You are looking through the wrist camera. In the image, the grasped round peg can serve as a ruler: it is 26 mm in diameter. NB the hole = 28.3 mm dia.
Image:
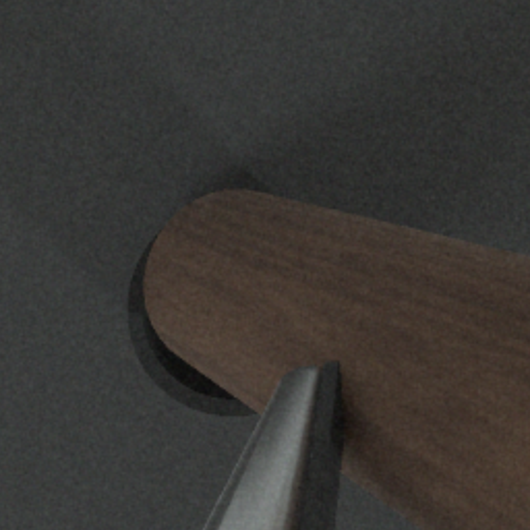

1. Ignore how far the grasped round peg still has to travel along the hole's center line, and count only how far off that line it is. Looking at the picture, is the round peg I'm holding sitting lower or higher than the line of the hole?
higher
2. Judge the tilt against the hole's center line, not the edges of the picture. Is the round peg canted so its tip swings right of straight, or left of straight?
Left
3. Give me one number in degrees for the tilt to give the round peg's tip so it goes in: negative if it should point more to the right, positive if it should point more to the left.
-15°
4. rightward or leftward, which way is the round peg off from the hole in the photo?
leftward
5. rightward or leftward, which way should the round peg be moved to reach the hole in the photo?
rightward
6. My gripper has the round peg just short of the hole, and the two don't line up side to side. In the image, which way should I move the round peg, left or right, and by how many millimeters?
Right, 0.9 mm
